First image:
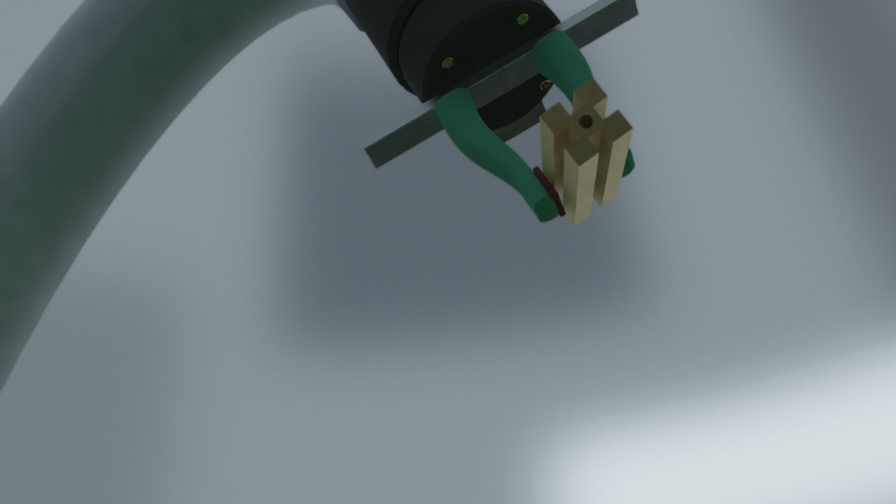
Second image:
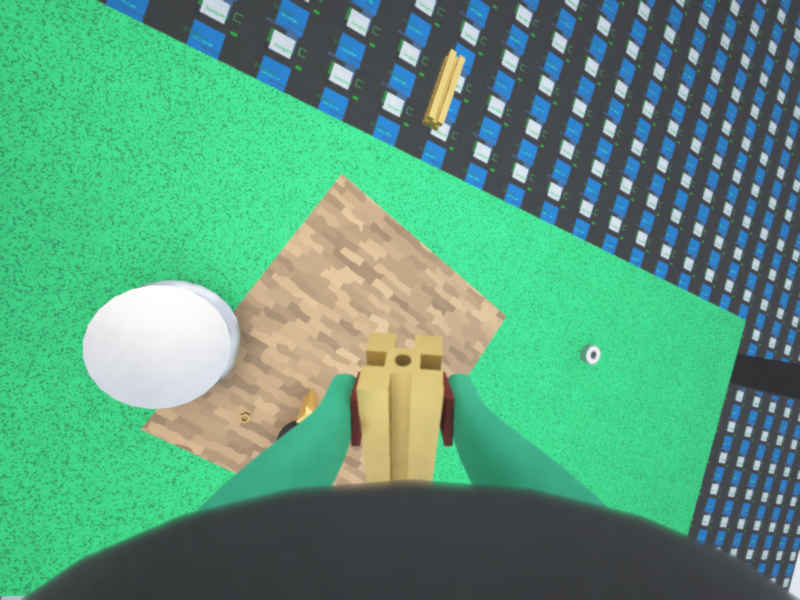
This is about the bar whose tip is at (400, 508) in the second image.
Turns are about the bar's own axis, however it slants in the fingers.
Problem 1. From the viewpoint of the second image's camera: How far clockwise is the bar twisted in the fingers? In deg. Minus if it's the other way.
4.9
